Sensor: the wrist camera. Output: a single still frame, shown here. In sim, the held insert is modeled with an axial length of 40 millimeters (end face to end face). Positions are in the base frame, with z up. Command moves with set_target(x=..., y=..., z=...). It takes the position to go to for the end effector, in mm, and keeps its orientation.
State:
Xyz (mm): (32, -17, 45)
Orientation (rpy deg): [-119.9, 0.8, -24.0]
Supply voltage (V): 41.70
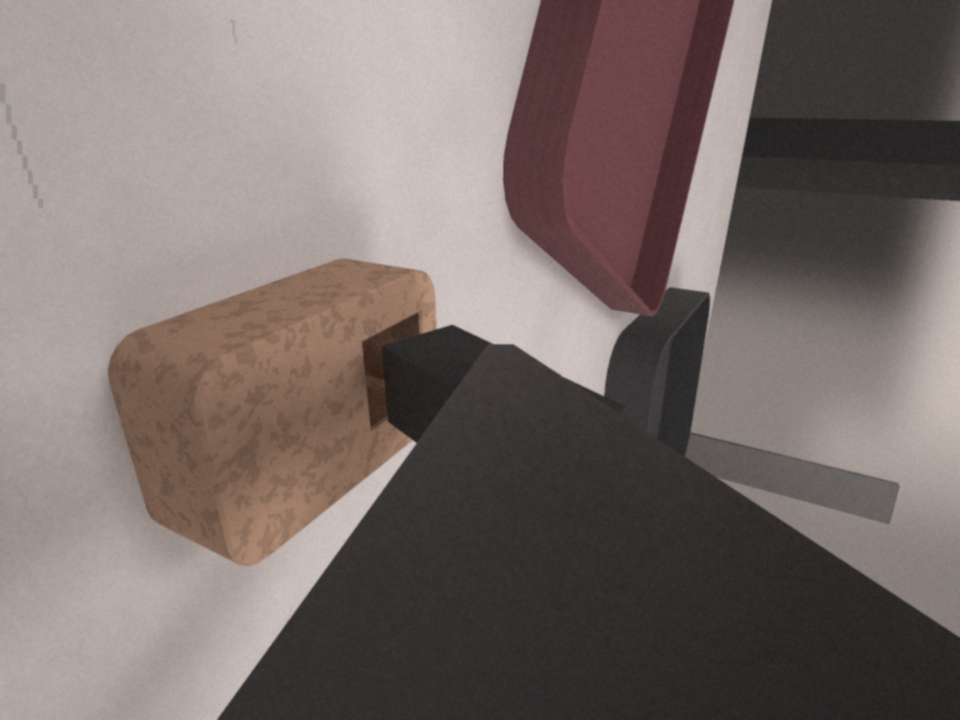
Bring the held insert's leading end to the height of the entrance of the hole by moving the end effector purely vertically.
set_target(x=32, y=-17, z=40)
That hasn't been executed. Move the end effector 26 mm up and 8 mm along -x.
set_target(x=24, y=-17, z=71)
